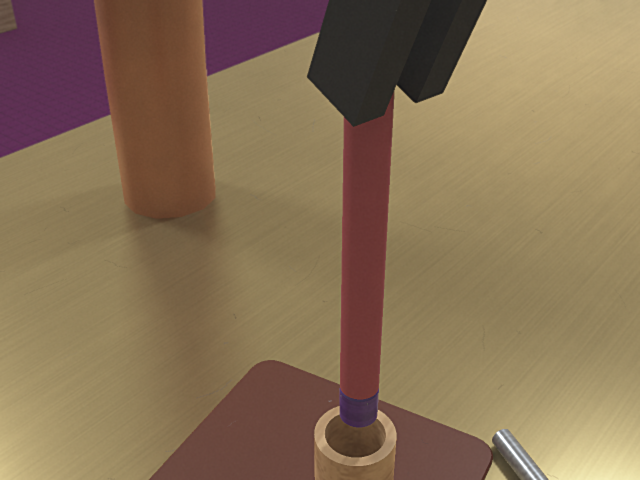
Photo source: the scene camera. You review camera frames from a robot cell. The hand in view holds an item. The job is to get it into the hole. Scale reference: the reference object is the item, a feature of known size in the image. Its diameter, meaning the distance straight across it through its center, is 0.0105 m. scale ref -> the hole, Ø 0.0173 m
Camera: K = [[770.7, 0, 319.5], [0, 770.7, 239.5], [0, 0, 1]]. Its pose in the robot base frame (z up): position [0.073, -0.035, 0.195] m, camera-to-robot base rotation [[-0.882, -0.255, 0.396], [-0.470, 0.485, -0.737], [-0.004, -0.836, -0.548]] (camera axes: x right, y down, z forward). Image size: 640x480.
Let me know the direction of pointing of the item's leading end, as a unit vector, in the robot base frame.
[0.00, 0.00, -1.00]
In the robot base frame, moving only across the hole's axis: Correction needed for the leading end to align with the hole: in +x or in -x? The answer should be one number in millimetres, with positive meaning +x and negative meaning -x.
1.3
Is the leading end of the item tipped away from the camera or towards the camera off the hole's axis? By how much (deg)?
0 degrees
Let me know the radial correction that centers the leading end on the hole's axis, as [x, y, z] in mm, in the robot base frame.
[1.3, -1.1, 0.0]
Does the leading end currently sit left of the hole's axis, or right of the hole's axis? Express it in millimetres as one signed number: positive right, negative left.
0.7
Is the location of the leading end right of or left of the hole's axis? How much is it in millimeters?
0.7 mm right
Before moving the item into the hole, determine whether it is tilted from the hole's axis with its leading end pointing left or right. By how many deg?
0 degrees
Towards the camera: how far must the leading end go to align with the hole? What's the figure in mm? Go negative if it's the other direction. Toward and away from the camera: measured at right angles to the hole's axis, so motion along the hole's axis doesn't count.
-1.5
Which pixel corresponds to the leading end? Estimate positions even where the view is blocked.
[358, 415]
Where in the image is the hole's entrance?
[355, 433]
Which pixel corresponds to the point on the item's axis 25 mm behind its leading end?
[360, 346]
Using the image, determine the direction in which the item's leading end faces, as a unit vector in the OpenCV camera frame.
[0.00, 0.84, 0.55]
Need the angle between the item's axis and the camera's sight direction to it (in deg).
44
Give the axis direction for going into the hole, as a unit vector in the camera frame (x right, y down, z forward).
[0.00, 0.84, 0.55]
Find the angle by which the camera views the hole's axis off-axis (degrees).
43
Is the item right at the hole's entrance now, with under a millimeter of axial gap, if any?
no
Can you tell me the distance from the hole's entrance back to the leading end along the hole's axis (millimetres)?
8.7
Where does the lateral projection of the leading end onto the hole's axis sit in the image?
[355, 411]
